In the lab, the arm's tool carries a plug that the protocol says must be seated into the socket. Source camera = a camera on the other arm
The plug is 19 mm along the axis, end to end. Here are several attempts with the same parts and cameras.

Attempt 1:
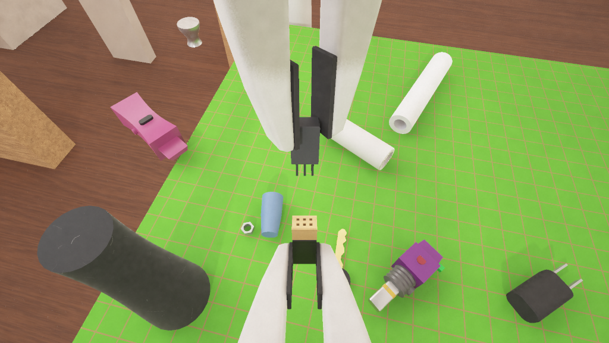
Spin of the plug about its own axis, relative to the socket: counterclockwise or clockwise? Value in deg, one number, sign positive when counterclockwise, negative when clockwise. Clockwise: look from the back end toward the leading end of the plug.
0

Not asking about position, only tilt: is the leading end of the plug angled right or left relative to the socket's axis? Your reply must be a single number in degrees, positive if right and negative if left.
0
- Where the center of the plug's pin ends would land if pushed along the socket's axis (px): (304, 221)

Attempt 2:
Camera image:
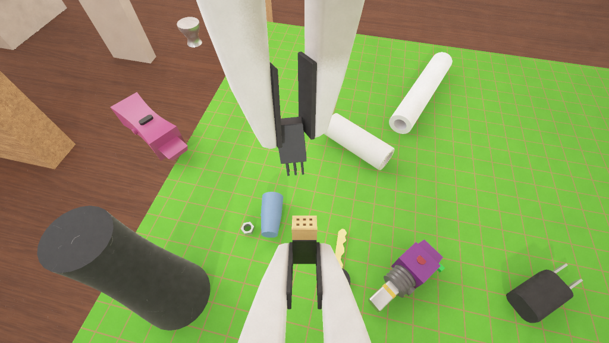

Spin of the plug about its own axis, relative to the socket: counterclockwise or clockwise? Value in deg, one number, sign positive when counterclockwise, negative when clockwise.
+2

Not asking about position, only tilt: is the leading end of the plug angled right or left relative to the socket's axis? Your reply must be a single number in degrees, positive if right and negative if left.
+5
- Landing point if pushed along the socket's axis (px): (296, 215)

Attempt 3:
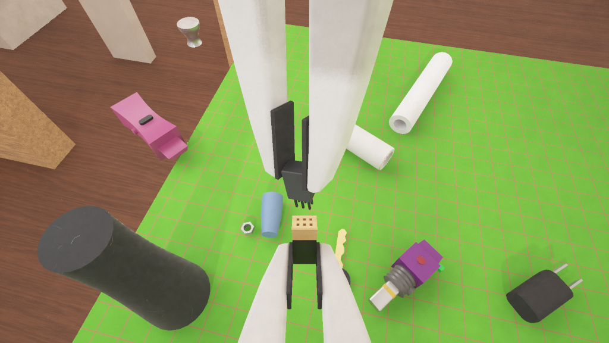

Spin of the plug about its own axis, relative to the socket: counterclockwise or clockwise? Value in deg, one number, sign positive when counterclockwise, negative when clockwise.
-19

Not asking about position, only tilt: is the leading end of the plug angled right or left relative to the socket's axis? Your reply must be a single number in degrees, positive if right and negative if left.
+8
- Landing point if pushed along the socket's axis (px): (304, 221)

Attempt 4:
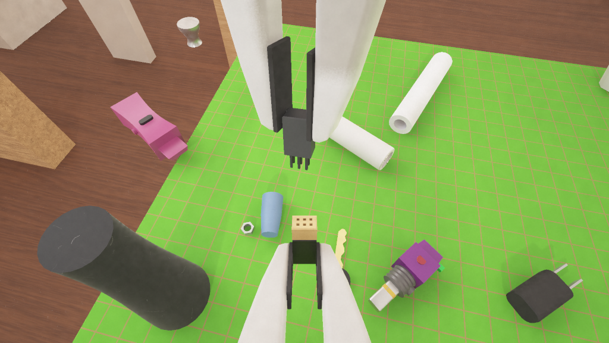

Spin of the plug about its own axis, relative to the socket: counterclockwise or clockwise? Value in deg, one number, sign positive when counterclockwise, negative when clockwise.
-14

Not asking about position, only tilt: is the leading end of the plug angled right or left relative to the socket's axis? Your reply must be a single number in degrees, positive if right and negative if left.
0
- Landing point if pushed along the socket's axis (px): (300, 220)

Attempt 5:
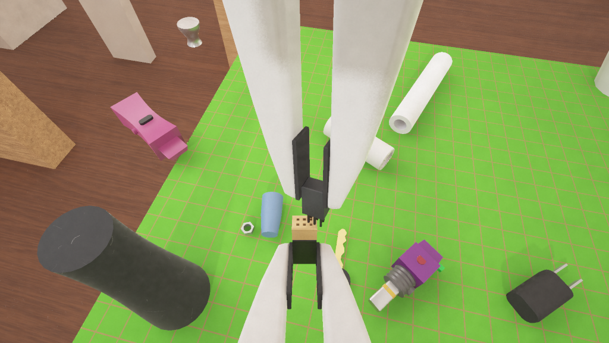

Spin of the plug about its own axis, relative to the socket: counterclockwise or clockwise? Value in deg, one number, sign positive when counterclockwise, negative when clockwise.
-24

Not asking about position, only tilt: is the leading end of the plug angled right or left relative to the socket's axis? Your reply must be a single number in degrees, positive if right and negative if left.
+1
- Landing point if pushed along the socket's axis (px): (315, 222)
